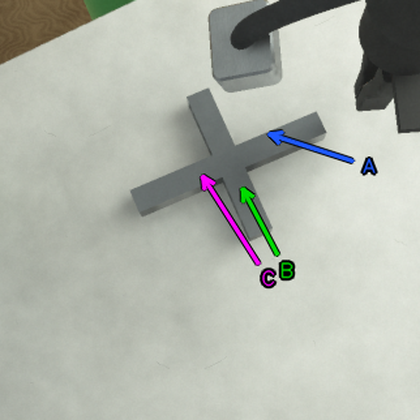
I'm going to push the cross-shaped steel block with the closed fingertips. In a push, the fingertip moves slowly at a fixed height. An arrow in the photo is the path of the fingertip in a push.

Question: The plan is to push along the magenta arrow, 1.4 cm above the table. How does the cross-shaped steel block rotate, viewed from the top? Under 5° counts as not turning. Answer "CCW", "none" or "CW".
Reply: CW
